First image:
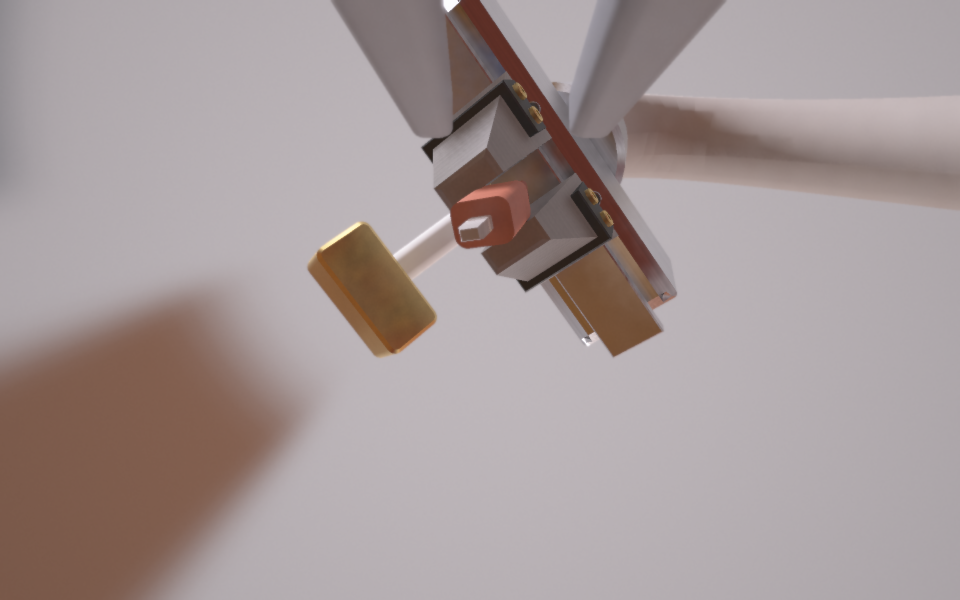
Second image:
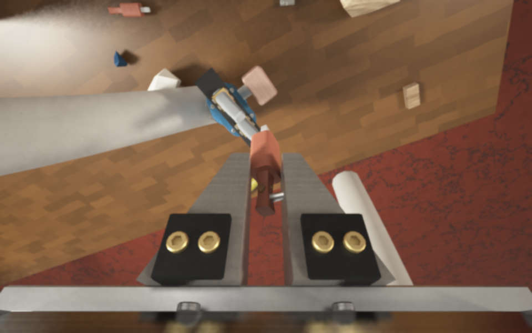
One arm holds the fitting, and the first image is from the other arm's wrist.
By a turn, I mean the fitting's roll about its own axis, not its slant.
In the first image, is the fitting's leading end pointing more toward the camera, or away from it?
Toward

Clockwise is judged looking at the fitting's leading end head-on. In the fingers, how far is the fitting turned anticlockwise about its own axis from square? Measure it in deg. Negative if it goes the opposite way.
-26

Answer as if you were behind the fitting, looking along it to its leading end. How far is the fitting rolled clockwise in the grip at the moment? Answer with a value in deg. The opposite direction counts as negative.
-26

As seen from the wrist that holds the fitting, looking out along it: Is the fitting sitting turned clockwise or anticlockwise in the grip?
Anticlockwise
